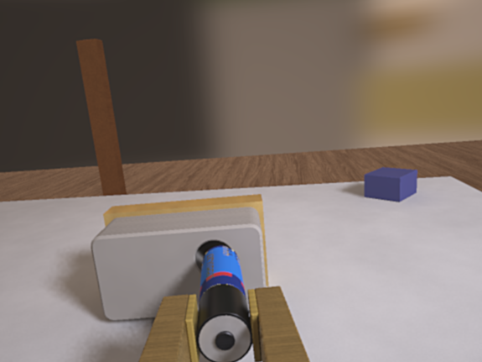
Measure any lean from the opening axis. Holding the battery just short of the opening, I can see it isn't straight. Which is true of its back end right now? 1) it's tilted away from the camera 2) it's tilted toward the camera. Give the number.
2

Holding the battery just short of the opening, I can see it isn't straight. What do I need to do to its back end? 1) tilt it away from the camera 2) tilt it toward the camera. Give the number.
1

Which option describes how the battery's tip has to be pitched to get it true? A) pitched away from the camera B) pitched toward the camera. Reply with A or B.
B

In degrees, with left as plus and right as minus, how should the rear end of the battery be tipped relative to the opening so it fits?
+3°

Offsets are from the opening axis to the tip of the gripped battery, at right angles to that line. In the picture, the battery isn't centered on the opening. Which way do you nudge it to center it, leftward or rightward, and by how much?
Leftward, 3.6 mm

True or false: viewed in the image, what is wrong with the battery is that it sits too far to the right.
True
